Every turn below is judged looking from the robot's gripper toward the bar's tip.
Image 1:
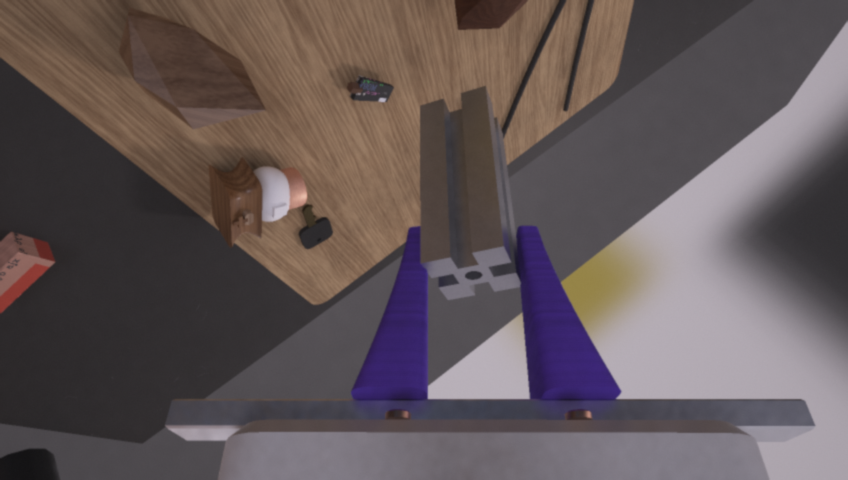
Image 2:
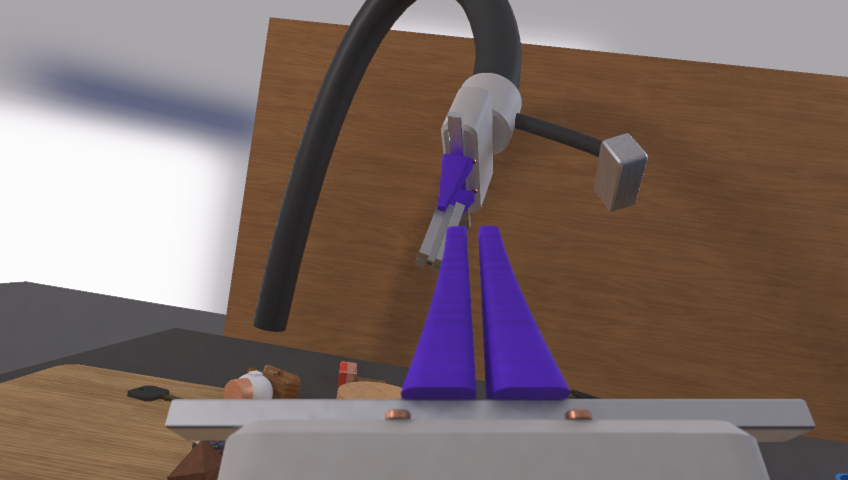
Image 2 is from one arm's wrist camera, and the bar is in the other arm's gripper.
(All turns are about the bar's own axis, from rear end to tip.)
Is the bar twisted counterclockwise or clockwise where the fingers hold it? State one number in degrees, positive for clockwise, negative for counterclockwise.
-20
